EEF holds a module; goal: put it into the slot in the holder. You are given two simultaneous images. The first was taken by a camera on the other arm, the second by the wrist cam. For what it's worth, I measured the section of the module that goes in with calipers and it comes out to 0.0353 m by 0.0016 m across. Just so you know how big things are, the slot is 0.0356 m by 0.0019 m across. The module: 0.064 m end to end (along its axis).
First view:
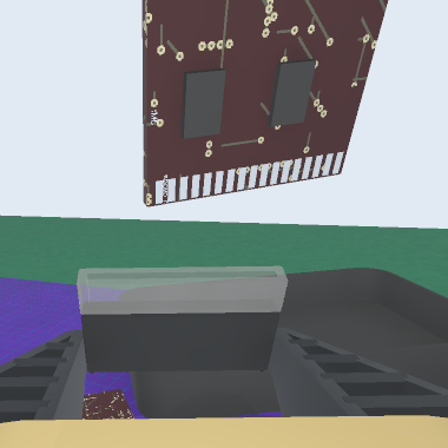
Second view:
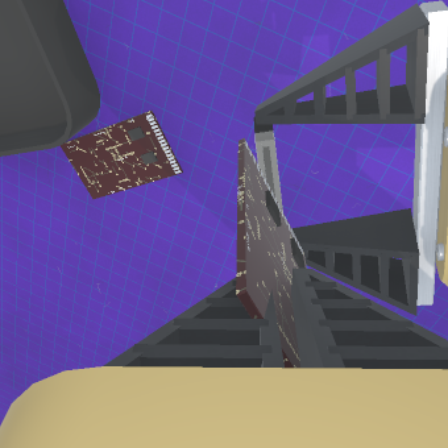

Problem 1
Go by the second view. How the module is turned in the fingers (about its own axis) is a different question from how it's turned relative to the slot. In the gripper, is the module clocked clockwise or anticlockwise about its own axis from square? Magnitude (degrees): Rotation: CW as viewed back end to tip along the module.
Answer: 28 degrees anticlockwise

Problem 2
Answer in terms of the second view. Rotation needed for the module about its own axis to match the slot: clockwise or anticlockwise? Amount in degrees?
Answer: 19 degrees clockwise

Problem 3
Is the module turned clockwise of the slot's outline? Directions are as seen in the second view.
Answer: No.

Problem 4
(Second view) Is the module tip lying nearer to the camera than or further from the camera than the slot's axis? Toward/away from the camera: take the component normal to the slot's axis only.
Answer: nearer
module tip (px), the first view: (246, 188)
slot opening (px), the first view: (181, 275)
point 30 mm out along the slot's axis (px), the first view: (191, 102)
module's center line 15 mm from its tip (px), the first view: (260, 87)
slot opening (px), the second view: (273, 206)
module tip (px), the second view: (273, 199)
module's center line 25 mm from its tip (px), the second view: (278, 249)
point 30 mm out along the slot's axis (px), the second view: (279, 259)
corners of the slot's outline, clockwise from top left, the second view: (262, 147), (269, 146), (282, 257), (276, 258)
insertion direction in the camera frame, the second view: [-0.01, -0.56, 0.83]
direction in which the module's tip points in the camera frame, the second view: [-0.01, -0.56, 0.83]
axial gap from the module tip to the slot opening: 16.9 mm
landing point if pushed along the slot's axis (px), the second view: (270, 174)
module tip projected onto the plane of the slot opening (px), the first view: (234, 275)
